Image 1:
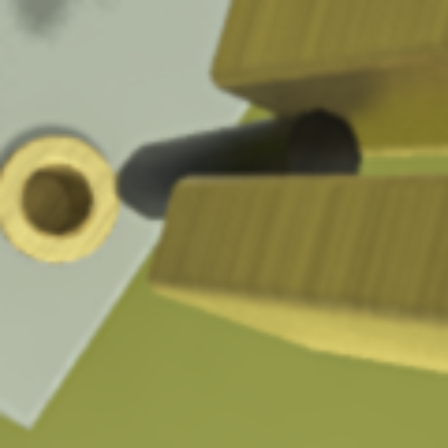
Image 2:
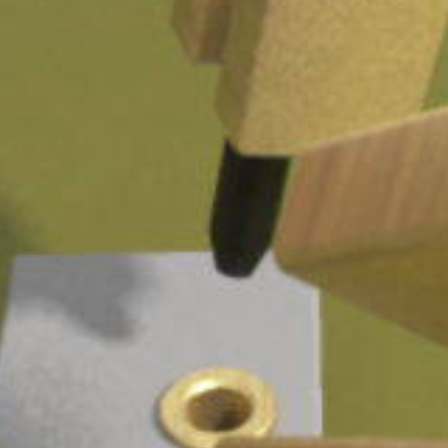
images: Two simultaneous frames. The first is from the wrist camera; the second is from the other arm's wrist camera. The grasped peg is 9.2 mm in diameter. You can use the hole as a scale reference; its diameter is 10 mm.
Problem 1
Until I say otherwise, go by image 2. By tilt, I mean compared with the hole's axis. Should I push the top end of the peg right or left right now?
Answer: Left
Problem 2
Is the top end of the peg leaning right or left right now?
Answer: Right
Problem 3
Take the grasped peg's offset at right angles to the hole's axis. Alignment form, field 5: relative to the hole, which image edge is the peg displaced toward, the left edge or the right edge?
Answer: Right edge
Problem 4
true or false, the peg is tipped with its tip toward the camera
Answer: true
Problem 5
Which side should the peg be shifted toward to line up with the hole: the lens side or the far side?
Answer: the lens side
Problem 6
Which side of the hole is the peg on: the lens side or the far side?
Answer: the far side
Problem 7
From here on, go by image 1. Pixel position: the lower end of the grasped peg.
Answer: (133, 185)
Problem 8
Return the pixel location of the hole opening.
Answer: (58, 198)
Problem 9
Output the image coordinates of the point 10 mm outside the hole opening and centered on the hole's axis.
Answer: (74, 192)
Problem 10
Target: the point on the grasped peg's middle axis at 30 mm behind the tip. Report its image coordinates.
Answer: (281, 161)
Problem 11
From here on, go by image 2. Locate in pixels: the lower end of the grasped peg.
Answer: (234, 268)
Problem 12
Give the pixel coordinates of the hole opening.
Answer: (217, 406)
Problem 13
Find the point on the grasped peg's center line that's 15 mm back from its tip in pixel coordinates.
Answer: (253, 171)
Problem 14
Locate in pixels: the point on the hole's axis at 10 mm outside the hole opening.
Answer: (214, 355)
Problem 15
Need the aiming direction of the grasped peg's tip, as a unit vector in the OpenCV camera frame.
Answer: [-0.16, 0.81, 0.57]
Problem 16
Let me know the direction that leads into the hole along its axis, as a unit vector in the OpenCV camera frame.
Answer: [0.05, 0.72, 0.70]
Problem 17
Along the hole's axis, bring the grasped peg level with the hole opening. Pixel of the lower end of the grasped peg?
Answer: (240, 395)
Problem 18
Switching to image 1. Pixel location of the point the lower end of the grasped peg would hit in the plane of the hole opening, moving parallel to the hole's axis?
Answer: (87, 199)
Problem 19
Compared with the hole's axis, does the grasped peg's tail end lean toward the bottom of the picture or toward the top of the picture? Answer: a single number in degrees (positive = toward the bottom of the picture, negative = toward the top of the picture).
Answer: -1
